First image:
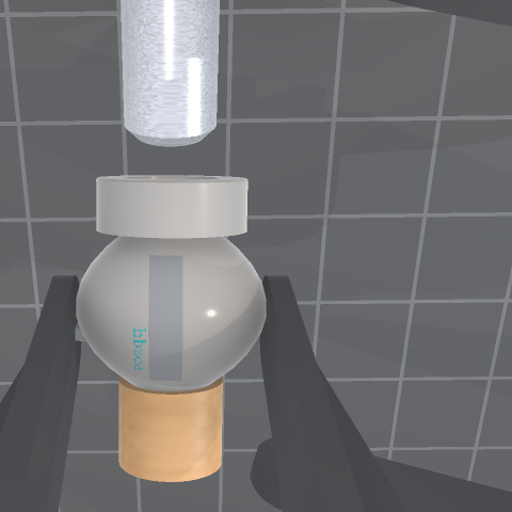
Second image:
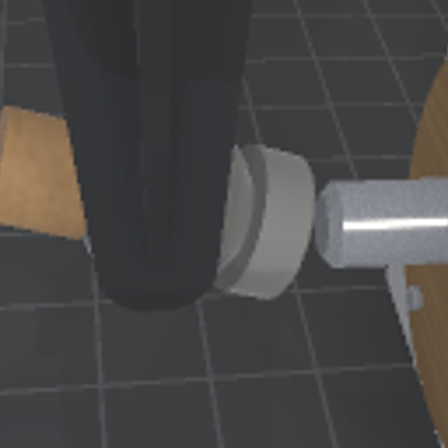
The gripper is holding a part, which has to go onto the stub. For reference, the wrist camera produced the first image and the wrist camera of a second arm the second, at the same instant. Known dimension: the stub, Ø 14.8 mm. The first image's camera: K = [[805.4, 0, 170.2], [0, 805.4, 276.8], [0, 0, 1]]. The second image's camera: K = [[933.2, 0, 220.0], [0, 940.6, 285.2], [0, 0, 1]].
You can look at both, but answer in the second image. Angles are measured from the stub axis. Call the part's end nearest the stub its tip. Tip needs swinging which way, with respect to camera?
Toward the camera.
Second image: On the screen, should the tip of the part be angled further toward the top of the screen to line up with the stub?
Yes
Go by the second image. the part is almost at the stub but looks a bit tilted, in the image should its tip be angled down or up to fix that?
its tip should be angled up.
